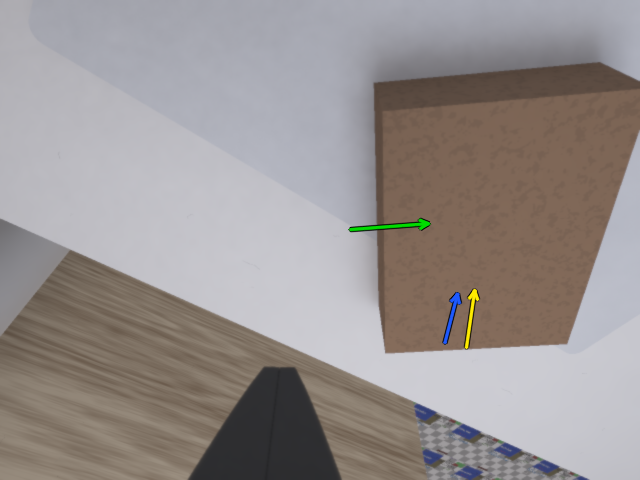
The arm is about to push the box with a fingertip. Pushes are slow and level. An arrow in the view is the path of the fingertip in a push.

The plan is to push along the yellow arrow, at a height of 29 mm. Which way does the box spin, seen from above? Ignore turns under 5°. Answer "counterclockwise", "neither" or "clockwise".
neither
